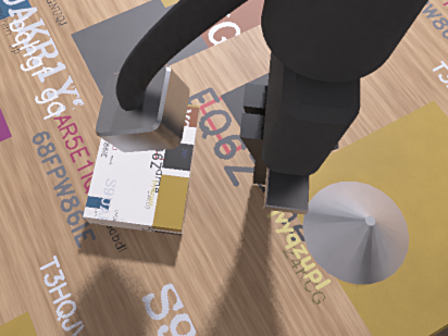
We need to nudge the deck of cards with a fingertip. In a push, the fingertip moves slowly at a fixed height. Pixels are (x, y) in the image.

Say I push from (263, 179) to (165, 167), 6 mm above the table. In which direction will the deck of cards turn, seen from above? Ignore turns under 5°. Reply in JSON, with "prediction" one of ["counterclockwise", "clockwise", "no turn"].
{"prediction": "no turn"}

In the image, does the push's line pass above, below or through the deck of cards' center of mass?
Through it
